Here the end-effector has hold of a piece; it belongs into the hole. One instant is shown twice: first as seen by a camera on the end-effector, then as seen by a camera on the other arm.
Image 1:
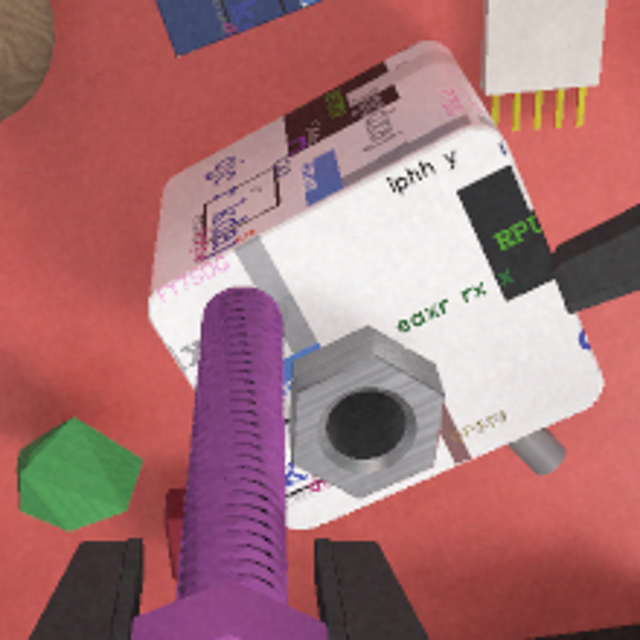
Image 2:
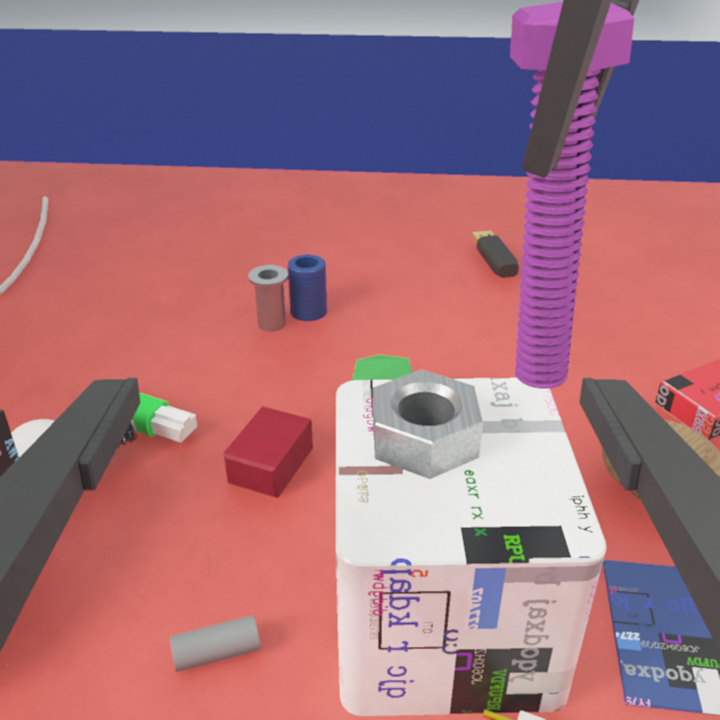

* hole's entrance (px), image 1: [366, 430]
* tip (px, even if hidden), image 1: [242, 320]
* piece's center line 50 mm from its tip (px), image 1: [236, 477]
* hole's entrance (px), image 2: [426, 403]
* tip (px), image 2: [540, 375]
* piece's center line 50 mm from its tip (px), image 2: [554, 217]
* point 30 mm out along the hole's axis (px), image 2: [431, 314]
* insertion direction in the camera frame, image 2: [0.00, 0.82, 0.57]
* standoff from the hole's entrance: 1.9 mm
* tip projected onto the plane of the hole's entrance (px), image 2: [540, 380]
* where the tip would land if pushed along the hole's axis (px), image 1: [242, 316]

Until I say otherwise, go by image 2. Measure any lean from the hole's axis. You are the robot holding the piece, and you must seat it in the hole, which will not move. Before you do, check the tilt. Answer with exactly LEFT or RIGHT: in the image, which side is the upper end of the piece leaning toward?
LEFT

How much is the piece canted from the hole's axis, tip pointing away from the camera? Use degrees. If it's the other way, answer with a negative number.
-3

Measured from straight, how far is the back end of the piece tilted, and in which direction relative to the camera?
3°, away from the camera

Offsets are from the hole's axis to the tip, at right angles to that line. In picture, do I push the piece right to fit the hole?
No

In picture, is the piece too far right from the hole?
Yes

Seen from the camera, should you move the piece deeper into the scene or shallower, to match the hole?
Shallower

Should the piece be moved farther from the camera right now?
No

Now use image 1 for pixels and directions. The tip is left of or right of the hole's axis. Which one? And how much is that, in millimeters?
left, 22.0 mm

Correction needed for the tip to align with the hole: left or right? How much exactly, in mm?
right, 22.0 mm

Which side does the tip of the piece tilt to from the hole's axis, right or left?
right

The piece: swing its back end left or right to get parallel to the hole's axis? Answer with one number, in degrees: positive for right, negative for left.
+2
